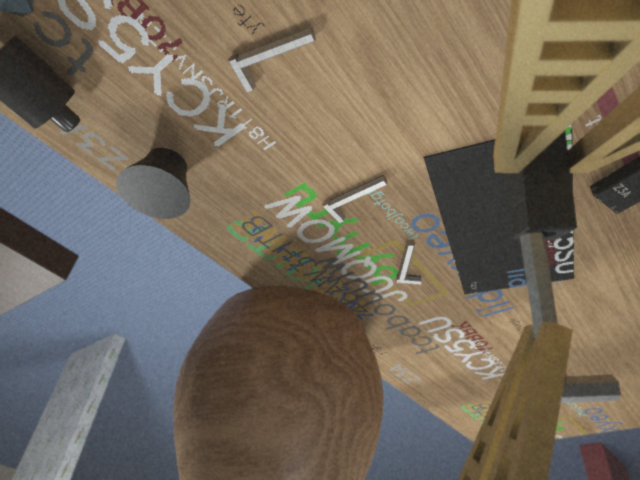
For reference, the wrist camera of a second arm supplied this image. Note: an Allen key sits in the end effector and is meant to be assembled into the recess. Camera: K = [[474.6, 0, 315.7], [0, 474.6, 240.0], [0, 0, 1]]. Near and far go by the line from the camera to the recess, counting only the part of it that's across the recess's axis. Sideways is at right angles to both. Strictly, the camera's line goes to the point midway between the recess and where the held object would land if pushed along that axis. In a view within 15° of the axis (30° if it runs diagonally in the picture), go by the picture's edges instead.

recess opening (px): (543, 234)
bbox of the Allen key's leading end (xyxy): [519, 231, 543, 236]
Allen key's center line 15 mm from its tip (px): (543, 308)
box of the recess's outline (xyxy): [530, 231, 556, 237]
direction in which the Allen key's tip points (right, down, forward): [-0.05, -0.97, 0.22]
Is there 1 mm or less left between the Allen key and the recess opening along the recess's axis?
yes
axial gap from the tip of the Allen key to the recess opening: 0.5 mm
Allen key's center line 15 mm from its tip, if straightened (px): (539, 308)
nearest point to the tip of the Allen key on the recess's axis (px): (543, 237)
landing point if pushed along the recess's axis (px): (531, 231)
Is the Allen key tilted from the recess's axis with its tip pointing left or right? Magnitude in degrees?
left, 3°
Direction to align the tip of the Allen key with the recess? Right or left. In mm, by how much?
right, 2.2 mm
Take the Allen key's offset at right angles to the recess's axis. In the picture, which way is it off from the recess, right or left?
left
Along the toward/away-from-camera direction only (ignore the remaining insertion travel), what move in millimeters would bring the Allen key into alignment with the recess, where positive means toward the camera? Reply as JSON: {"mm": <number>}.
{"mm": -3.5}
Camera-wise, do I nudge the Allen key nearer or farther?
farther
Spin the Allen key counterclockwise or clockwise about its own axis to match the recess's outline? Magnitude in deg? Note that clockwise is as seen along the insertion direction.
clockwise, 3°
